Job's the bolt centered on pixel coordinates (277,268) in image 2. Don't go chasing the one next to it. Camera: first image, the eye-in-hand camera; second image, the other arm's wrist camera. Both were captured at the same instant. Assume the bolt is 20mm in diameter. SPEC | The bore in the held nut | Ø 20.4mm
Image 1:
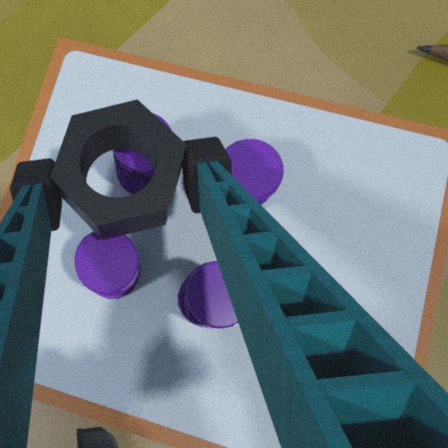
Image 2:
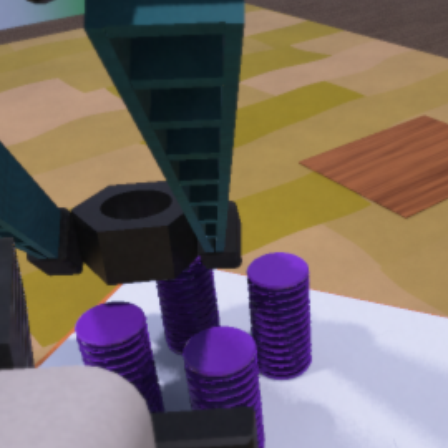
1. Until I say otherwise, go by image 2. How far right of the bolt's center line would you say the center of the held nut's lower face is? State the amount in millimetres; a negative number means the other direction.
-39.2
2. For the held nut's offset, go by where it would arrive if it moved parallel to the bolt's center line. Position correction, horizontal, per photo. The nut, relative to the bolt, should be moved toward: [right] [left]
Right
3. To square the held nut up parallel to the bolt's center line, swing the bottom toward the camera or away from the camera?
away
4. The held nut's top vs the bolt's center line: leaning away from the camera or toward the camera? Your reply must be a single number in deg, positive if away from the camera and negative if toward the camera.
4
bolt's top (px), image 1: (251, 168)
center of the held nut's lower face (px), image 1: (121, 181)
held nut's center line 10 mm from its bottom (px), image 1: (119, 169)
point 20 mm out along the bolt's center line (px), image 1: (266, 147)
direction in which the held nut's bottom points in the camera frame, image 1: [0.09, 0.29, 0.95]
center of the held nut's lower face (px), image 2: (144, 255)
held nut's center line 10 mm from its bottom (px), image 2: (139, 225)
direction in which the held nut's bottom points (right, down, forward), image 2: [0.03, 0.87, 0.50]
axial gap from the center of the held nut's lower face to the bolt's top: 7.1 mm
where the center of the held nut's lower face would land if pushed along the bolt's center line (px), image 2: (148, 275)
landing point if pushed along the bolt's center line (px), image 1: (122, 187)
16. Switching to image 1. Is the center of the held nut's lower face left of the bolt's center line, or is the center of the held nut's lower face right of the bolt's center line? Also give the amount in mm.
left, 35.9 mm
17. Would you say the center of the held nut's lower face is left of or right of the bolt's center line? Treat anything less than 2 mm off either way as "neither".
left
